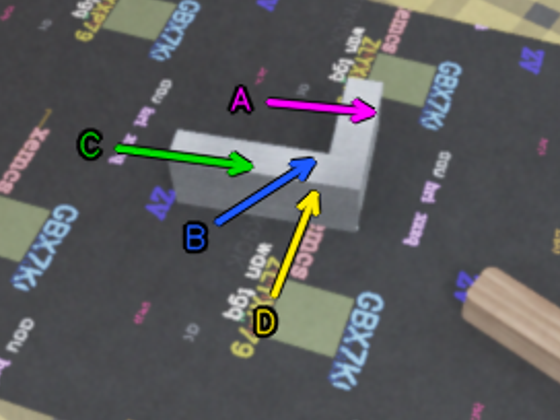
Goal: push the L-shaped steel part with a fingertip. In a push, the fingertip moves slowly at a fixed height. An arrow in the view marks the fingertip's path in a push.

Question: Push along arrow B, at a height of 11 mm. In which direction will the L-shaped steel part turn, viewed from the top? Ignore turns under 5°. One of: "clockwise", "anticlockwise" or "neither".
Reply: clockwise
